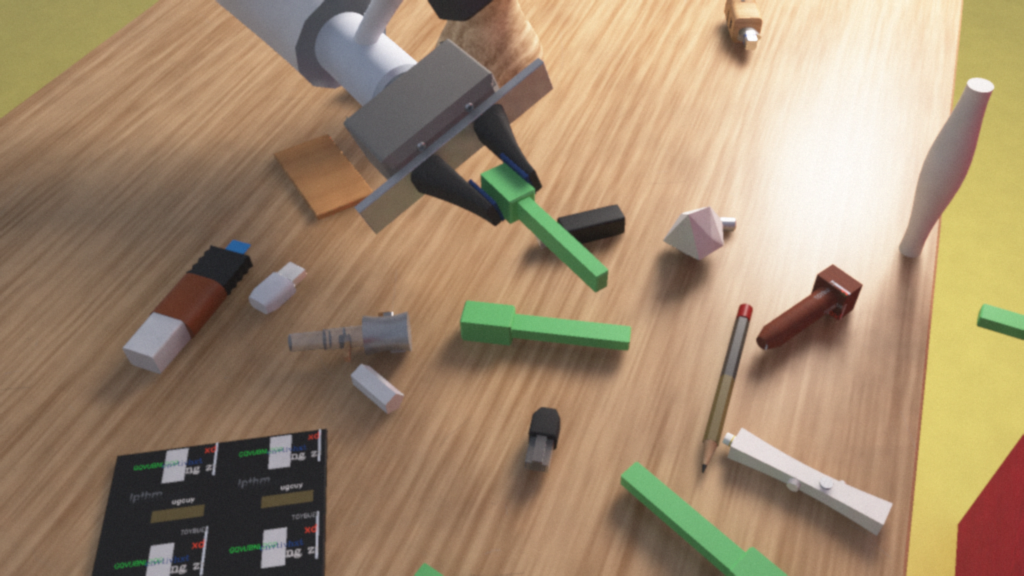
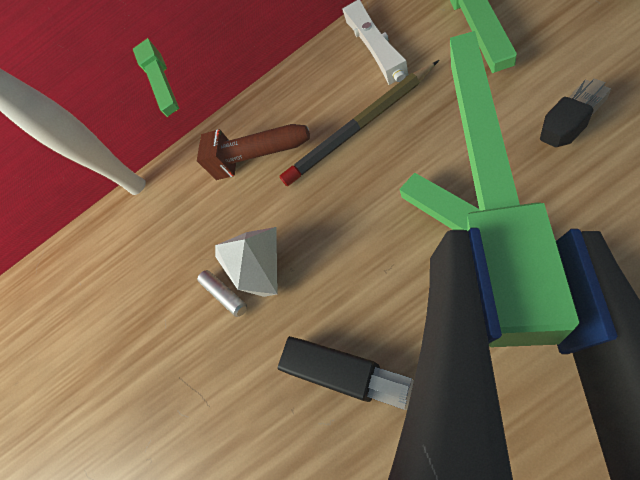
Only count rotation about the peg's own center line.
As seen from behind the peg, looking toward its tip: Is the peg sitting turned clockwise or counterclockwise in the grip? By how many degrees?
19.5 degrees counterclockwise
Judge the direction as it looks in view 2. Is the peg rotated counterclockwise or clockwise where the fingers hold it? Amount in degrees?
19.5 degrees counterclockwise
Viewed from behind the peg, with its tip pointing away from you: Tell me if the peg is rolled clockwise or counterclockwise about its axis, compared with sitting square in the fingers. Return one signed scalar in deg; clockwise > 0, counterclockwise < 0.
-19.5
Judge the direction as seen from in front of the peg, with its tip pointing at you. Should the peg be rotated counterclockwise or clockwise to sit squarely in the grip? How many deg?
19.5 degrees counterclockwise
